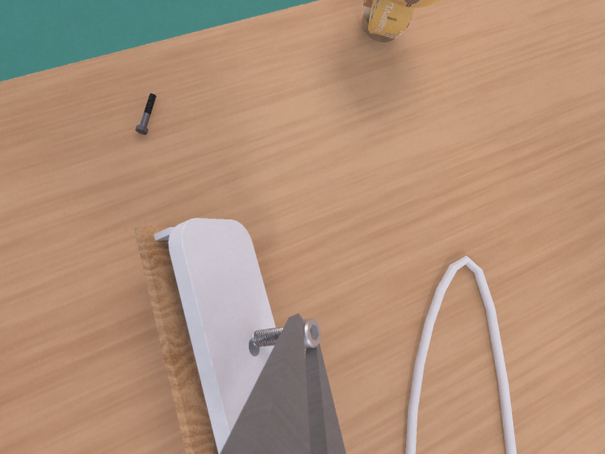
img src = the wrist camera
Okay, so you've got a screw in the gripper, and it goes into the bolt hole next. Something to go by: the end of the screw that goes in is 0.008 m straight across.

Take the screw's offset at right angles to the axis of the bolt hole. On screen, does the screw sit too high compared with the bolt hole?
Yes
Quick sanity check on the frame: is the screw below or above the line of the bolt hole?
Above
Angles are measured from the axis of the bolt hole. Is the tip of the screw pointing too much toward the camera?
No
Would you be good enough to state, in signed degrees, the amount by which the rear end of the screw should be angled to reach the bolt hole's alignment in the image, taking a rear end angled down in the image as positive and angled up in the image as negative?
-5°
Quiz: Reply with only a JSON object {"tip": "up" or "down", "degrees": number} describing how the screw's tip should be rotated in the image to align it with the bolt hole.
{"tip": "down", "degrees": 5}
